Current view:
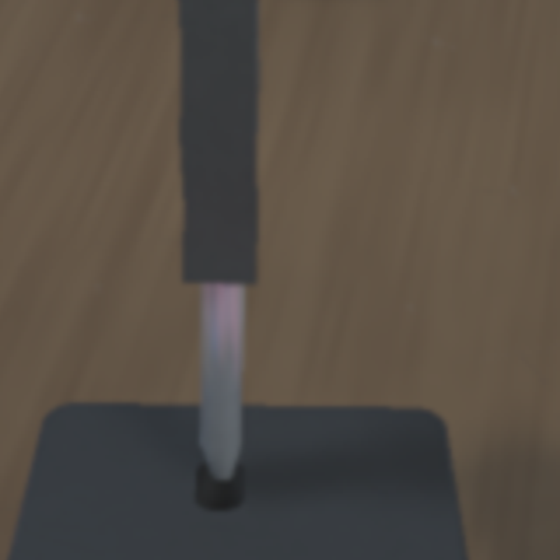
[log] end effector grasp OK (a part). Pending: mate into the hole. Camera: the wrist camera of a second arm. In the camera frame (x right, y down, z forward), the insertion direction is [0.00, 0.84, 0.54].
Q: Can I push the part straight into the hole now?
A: Yes. It's lined up and straight, so slide it straight in.
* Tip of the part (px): [222, 468]
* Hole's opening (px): [220, 484]
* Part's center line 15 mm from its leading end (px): [221, 219]
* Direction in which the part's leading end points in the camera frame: [0.00, 0.84, 0.54]
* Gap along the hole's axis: 1.1 mm
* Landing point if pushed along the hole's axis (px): [222, 484]
